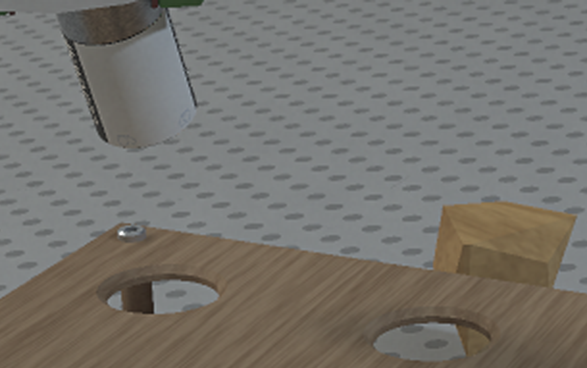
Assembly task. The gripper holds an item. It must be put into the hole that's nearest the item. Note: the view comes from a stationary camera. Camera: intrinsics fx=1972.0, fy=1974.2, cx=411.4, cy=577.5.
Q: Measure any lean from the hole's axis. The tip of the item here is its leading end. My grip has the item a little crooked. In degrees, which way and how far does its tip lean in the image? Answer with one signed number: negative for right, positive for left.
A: -12°
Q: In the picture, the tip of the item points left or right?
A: right
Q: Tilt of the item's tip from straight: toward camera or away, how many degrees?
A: Away, 17°
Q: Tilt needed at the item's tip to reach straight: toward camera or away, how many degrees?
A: Toward, 17°
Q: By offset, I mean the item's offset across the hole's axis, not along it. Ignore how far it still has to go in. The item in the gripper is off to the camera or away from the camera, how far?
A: To the camera, 5.0 mm.
